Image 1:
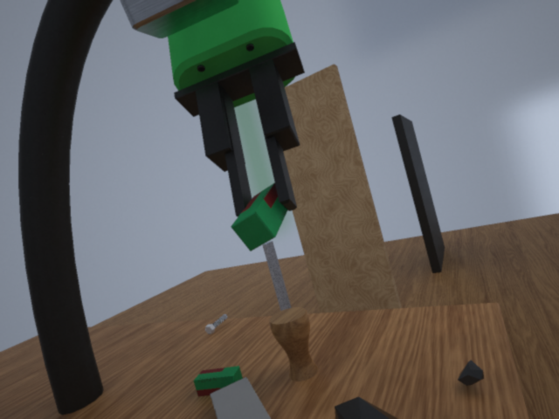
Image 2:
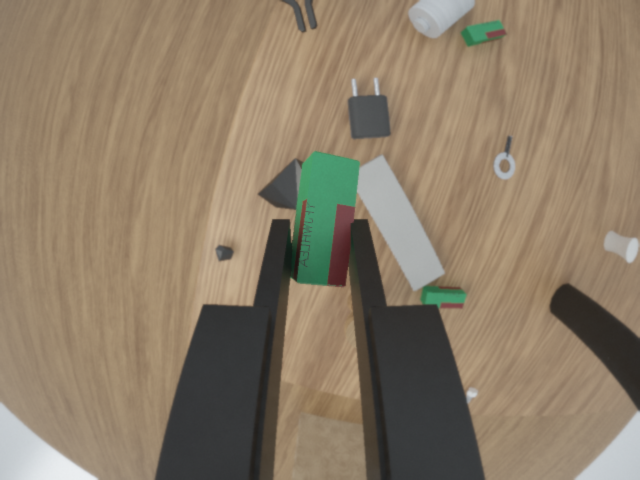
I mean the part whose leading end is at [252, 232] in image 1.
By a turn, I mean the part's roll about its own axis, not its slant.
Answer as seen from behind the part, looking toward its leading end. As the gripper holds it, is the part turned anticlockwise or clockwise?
clockwise
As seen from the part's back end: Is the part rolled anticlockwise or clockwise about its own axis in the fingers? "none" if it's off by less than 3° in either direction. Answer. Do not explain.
clockwise
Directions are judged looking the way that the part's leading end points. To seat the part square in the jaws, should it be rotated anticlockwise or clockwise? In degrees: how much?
16° anticlockwise
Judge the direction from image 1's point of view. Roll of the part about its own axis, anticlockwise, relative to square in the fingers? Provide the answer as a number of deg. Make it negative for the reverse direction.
16
